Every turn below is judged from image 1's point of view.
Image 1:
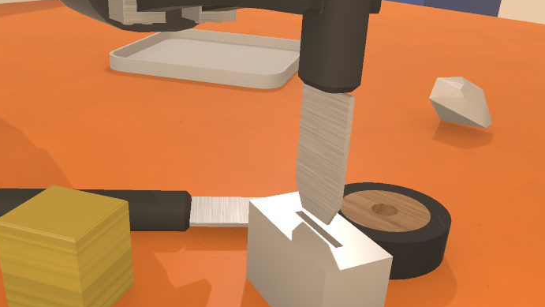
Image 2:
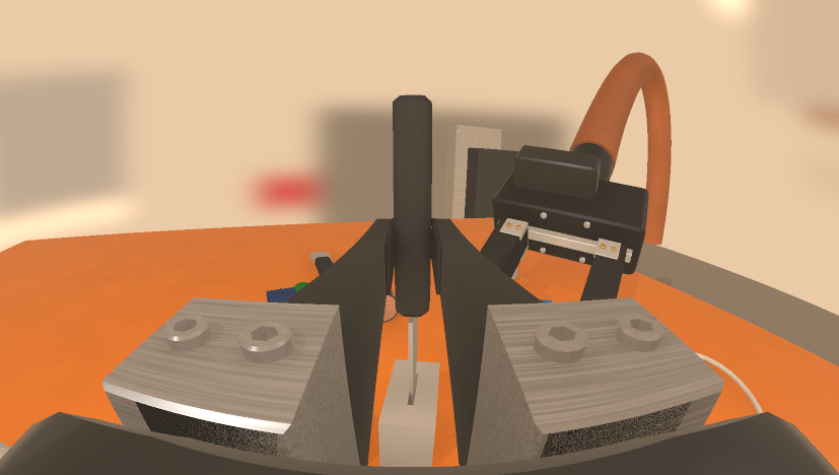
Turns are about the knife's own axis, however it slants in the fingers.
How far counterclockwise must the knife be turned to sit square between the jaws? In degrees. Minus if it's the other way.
+5
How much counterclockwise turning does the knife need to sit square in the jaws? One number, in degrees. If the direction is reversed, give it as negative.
+5
